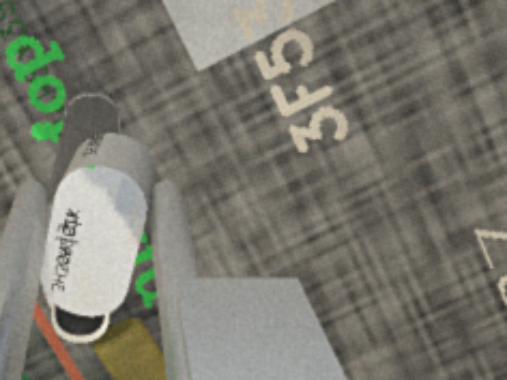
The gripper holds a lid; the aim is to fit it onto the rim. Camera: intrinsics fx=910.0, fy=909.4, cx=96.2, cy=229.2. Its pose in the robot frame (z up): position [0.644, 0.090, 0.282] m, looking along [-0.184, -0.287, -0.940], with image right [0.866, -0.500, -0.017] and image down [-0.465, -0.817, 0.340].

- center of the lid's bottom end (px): [106, 205]
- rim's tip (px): [79, 286]
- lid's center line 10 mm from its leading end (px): [98, 227]
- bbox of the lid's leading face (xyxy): [58, 132, 156, 272]
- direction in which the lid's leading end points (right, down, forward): [0.16, -0.43, 0.89]
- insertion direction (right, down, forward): [0.02, -0.34, 0.94]
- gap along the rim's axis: 2.3 mm
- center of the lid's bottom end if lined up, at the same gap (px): [79, 290]
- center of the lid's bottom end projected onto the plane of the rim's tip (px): [106, 201]
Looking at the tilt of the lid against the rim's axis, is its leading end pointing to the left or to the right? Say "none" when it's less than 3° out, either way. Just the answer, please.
right
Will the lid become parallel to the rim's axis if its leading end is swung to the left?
yes
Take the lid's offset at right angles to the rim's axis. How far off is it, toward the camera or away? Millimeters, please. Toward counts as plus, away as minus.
+17.9 mm
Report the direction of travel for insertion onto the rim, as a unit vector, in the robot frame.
[0.00, 0.00, -1.00]
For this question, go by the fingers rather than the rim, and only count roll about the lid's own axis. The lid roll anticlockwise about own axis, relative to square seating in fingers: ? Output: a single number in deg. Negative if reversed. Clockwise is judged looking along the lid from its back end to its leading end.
-12.0
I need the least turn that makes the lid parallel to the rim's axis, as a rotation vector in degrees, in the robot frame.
[-1, 10, 0]
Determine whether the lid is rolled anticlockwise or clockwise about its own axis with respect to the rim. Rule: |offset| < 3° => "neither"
clockwise
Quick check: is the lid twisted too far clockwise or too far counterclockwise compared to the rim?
clockwise
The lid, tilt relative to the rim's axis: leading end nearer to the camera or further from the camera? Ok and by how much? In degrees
6.1° nearer
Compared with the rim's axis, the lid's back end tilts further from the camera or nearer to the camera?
further
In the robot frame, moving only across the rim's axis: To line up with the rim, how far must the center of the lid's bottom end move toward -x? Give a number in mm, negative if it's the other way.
13.3
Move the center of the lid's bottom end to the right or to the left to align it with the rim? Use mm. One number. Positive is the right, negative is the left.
-4.2
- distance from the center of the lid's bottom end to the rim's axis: 18.4 mm
